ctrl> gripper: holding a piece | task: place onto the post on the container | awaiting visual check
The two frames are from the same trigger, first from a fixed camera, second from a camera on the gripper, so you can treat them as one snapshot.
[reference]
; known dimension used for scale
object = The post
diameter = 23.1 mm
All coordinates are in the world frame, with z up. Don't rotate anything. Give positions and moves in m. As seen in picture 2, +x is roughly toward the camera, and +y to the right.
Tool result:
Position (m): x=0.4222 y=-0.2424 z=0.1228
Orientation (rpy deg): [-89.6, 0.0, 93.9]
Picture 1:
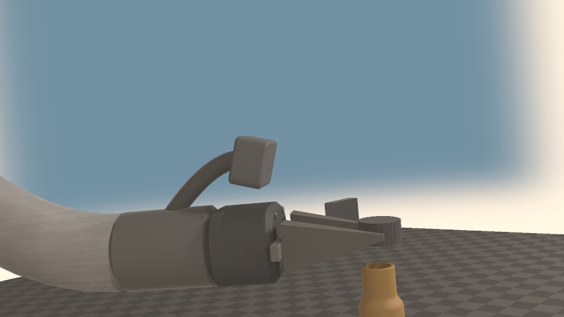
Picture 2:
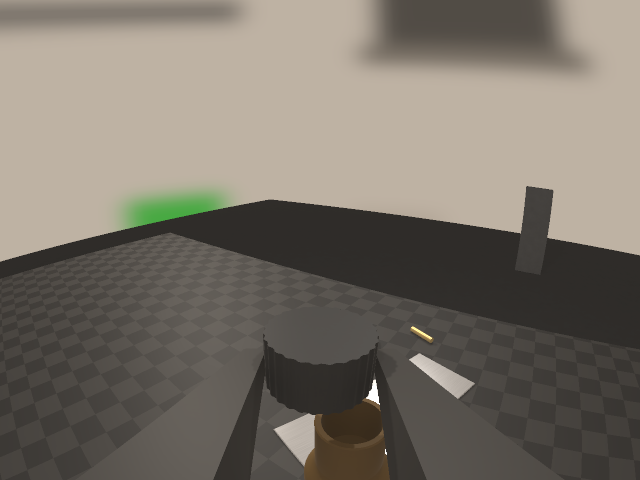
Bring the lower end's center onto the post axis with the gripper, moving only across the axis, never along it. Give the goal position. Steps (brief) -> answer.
Now at x=0.4222 y=-0.2424 z=0.1228
Move by x=0.0026 y=0.0102 z=0.0000
x: 0.4222 + 0.0026 = 0.4248
y: -0.2424 + 0.0102 = -0.2322
z: 0.1228 + 0.0000 = 0.1228
So: x=0.4248 y=-0.2322 z=0.1228
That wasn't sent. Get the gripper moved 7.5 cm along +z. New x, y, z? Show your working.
Now at x=0.4222 y=-0.2424 z=0.1228
Move by x=0.0000 y=0.0000 z=0.0750
x: 0.4222 + 0.0000 = 0.4222
y: -0.2424 + 0.0000 = -0.2424
z: 0.1228 + 0.0750 = 0.1978
So: x=0.4222 y=-0.2424 z=0.1978
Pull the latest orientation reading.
[-89.6, 0.0, 93.9]
